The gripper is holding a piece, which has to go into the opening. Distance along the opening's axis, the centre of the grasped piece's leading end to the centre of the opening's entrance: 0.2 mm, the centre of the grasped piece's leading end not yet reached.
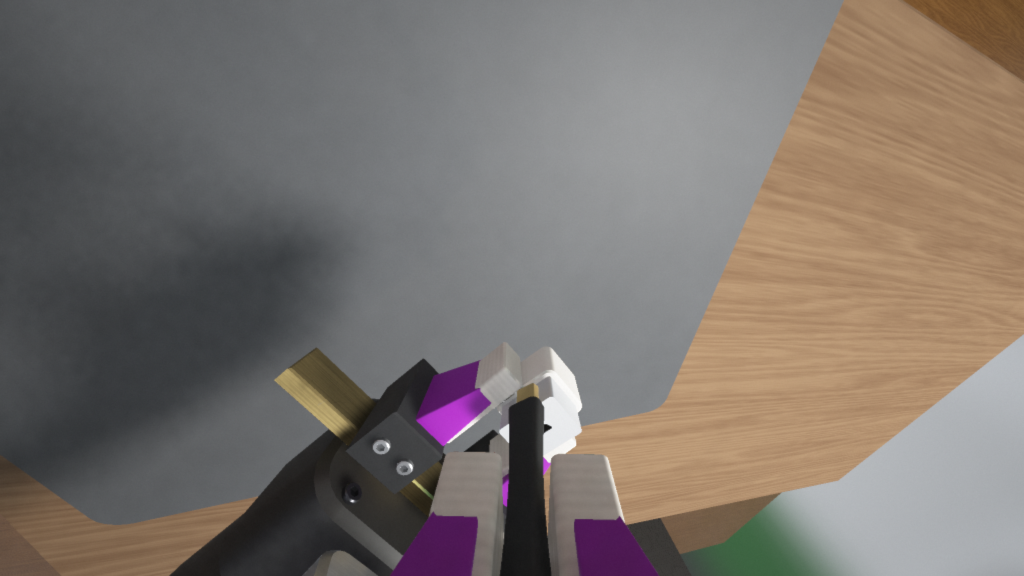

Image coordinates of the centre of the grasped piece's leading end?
(526, 388)

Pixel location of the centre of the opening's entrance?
(540, 431)

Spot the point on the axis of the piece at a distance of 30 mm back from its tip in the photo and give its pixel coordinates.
(525, 502)

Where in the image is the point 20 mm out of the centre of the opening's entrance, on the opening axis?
(544, 505)

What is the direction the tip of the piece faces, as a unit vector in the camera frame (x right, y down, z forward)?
[0.03, -0.26, 0.97]

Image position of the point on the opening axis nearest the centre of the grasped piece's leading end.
(540, 431)

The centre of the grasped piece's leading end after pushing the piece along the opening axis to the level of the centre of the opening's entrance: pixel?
(526, 388)

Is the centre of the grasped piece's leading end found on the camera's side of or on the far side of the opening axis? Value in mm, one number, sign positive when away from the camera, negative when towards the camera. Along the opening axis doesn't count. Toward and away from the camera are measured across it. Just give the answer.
-11.8

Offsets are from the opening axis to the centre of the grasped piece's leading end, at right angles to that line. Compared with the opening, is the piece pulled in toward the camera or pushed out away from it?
Pulled in

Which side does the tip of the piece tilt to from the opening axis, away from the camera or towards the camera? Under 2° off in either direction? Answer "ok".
ok
